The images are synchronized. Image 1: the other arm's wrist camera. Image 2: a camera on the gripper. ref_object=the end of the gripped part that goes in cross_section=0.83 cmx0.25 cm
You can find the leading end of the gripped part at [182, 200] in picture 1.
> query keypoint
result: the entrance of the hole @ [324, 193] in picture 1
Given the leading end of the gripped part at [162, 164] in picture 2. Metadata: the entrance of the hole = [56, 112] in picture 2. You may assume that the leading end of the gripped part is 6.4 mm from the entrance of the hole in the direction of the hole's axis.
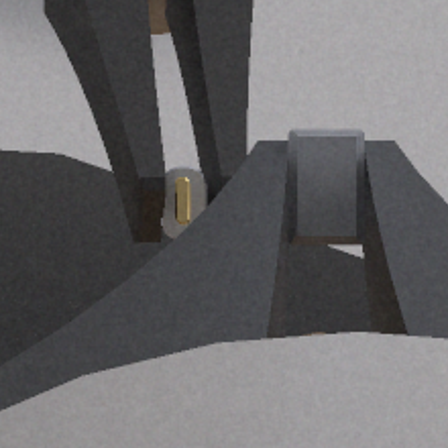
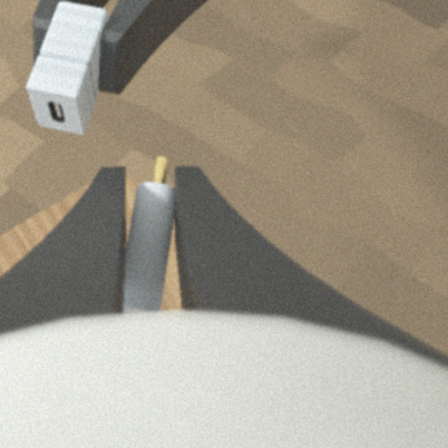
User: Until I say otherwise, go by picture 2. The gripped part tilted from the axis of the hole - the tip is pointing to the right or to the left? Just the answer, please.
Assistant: left
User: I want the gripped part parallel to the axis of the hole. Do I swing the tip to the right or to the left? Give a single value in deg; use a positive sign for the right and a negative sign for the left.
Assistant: 5
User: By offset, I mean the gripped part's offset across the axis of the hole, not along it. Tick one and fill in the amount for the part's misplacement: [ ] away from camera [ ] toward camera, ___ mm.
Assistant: Toward camera, 4.5 mm
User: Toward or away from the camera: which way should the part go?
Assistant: Away from the camera
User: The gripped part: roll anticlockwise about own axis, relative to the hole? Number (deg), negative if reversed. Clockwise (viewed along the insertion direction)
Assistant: -2
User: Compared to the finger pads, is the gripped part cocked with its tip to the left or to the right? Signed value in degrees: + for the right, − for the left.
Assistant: 9
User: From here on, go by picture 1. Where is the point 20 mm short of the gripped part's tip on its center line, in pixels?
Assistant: [186, 206]
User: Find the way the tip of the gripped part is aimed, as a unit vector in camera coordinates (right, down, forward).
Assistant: [0.09, -0.20, -0.98]
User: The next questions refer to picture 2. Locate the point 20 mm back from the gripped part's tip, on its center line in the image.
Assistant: [147, 256]
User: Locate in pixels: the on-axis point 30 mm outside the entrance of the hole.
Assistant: [10, 241]
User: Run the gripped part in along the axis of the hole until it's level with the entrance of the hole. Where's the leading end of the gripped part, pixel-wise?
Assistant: [169, 137]
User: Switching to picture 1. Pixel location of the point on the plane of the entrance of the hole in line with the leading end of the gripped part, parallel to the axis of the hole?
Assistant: [177, 198]
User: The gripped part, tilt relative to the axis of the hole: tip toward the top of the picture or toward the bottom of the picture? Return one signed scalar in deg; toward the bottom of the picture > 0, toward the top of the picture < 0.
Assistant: -1
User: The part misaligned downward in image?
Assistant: Yes
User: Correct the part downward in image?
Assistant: No
